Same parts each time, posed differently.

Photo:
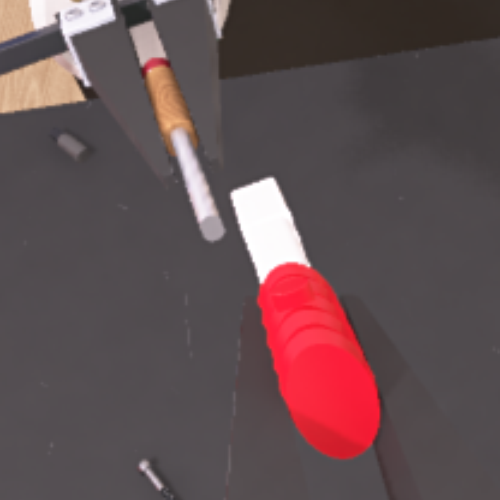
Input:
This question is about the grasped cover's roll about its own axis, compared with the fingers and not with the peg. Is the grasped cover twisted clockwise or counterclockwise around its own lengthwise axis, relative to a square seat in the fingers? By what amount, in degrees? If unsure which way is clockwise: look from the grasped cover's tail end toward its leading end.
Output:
22 degrees counterclockwise
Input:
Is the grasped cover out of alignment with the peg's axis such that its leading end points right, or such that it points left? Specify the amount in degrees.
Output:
3 degrees right
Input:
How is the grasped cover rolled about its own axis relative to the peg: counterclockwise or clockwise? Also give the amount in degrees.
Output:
2 degrees counterclockwise
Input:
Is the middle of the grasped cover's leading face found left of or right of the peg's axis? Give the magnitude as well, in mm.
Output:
10.8 mm right
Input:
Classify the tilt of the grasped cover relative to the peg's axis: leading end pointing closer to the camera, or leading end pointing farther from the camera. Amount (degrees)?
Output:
16 degrees farther
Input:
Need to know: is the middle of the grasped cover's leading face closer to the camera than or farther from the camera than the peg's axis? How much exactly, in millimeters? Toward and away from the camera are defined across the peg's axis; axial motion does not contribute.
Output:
3.6 mm closer
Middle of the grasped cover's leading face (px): x=261, y=209
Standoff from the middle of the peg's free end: 3.9 mm

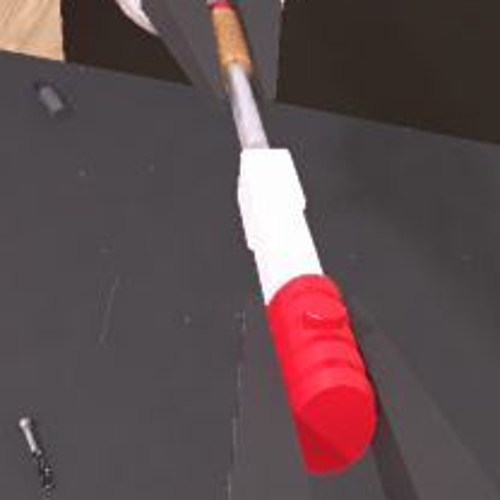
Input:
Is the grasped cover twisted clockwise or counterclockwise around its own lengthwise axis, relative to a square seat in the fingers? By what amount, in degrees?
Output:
0 degrees
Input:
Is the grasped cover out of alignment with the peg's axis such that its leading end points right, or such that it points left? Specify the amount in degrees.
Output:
0 degrees
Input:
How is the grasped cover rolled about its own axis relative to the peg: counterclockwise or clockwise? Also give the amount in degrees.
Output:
0 degrees
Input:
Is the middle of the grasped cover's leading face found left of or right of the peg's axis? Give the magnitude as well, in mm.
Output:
0.0 mm
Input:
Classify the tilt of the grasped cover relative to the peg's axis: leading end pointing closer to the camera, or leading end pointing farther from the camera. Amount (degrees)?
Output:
0 degrees
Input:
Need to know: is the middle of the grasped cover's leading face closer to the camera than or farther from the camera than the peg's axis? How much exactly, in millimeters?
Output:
0.1 mm closer
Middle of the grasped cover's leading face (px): x=262, y=173
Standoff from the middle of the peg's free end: 6.3 mm

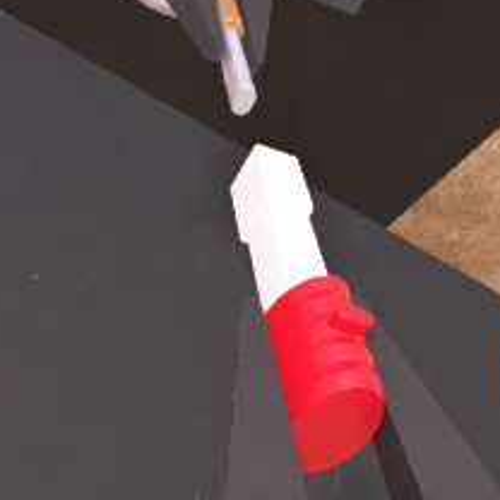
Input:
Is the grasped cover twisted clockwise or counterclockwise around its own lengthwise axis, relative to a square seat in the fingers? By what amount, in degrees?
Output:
22 degrees clockwise
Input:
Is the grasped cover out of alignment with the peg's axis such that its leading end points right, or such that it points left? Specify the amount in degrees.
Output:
0 degrees
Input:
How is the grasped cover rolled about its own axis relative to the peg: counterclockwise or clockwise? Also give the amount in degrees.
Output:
0 degrees
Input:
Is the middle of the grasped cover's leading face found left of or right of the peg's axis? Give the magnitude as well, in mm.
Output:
0.0 mm
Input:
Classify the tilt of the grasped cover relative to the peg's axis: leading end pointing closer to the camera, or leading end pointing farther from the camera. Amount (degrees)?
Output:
0 degrees
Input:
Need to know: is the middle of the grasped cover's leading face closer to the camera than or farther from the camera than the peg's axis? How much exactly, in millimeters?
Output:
0.1 mm farther
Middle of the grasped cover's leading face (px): x=263, y=173
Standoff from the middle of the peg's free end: 26.8 mm

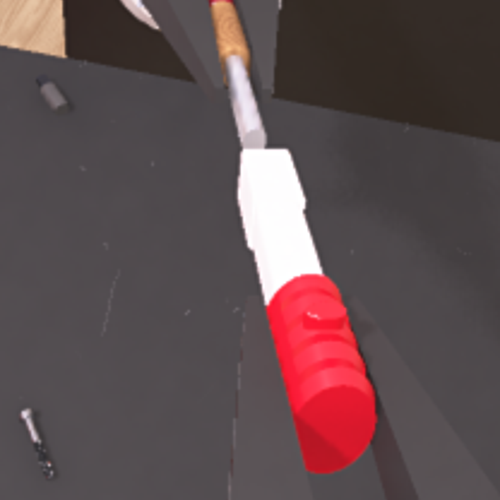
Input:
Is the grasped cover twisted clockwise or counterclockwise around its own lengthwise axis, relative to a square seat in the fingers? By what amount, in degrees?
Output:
0 degrees
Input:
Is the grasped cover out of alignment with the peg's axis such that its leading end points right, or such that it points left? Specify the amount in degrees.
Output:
0 degrees
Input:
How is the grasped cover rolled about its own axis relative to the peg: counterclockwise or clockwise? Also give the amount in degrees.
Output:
0 degrees
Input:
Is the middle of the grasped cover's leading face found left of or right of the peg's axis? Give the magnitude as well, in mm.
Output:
0.0 mm
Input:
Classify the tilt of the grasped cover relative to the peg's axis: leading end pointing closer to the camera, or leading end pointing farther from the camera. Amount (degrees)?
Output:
0 degrees
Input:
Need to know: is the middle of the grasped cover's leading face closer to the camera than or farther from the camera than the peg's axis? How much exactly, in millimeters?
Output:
0.0 mm
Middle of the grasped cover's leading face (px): x=262, y=173
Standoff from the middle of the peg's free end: 10.4 mm

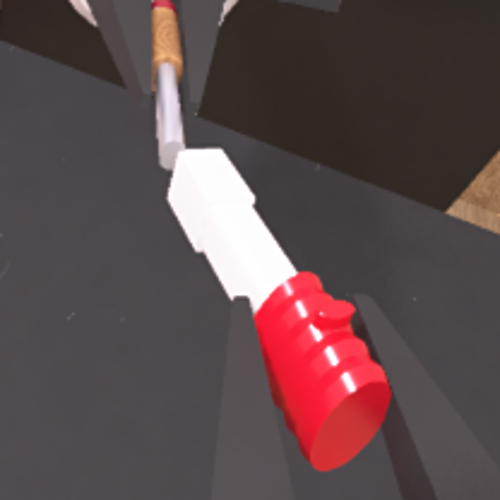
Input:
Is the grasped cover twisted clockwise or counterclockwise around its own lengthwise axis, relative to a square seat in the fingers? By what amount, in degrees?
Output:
10 degrees clockwise
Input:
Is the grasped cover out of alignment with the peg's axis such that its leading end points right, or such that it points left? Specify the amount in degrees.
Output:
17 degrees left
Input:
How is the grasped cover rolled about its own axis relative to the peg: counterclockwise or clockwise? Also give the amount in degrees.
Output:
2 degrees counterclockwise
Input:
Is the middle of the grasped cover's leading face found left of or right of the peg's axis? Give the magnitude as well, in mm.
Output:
3.9 mm right
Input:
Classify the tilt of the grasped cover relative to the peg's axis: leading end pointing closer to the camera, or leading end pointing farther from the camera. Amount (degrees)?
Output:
5 degrees closer
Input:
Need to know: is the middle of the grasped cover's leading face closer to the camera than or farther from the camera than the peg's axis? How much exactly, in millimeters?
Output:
0.9 mm closer
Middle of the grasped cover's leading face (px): x=193, y=173
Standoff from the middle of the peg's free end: 7.8 mm

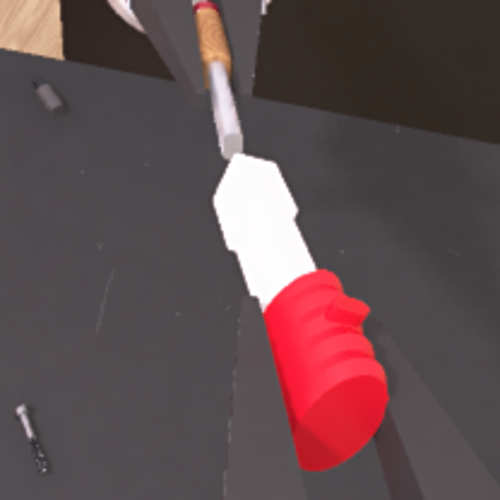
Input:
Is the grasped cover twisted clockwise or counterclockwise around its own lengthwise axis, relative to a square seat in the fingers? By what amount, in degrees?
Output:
19 degrees clockwise
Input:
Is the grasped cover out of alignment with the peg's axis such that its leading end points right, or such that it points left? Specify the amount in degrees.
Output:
5 degrees left
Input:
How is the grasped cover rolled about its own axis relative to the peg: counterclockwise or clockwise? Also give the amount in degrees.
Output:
19 degrees clockwise
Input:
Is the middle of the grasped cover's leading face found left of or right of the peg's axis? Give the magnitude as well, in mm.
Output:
0.8 mm right
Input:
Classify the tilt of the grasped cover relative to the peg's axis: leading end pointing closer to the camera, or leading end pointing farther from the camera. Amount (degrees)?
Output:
2 degrees farther
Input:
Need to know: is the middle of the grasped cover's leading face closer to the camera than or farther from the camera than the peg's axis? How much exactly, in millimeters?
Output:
2.8 mm closer
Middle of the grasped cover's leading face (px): x=244, y=182
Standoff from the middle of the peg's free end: 16.2 mm
